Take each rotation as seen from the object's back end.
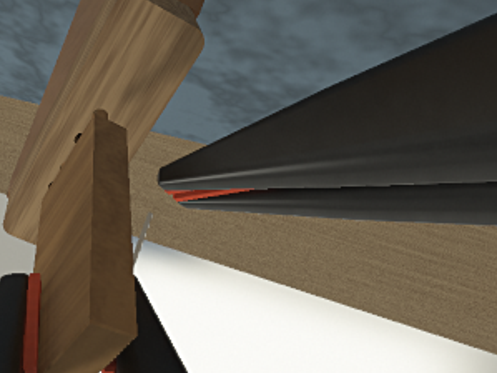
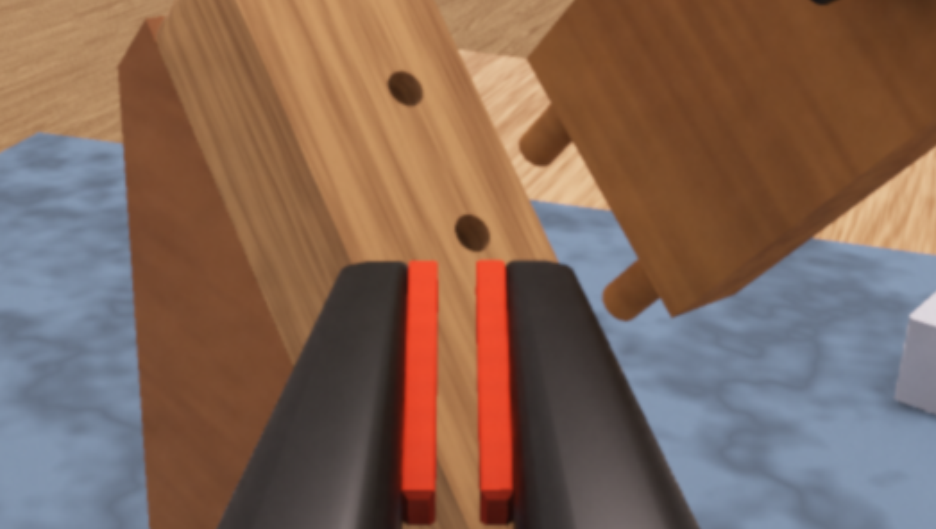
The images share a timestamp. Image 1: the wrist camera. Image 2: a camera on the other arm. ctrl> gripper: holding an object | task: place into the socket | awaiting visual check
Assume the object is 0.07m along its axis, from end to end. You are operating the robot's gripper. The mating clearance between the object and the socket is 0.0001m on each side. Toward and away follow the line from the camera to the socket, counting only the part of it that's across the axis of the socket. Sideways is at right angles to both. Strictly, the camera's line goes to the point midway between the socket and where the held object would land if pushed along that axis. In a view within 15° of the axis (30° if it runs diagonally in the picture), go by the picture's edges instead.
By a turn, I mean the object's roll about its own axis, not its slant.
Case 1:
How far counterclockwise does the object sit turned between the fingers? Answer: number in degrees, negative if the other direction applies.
-27
